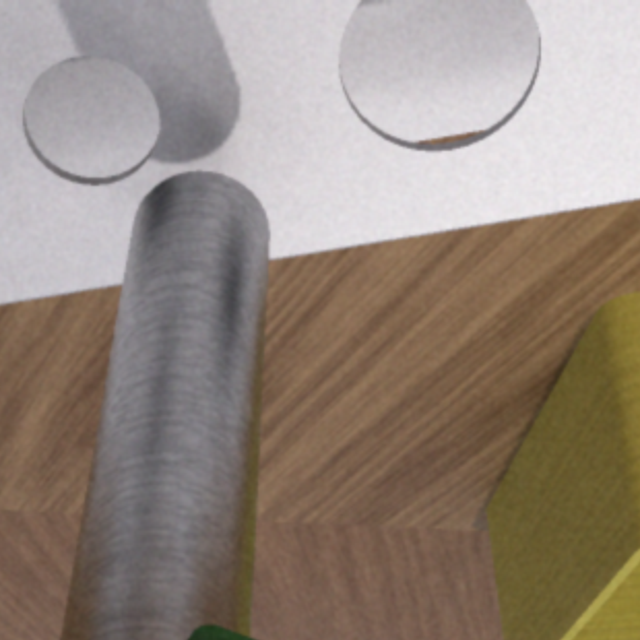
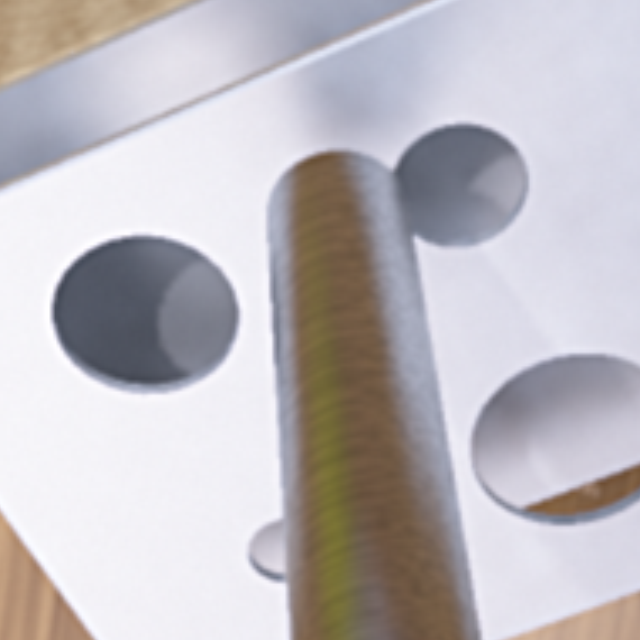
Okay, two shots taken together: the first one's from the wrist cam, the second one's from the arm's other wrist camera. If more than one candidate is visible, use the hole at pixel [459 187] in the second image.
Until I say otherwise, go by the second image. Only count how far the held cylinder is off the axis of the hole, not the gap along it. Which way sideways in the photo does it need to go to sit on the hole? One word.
right
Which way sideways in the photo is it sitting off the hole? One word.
left
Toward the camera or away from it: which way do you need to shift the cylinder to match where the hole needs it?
Away
